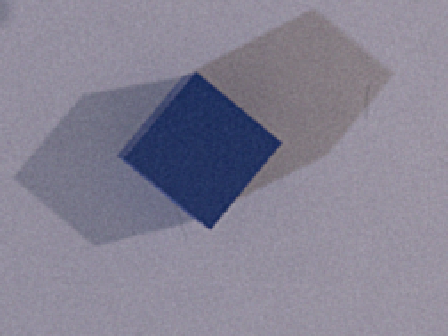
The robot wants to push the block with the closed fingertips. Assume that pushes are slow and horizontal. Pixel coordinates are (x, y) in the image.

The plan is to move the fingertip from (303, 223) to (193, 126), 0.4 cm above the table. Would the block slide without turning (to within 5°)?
No.
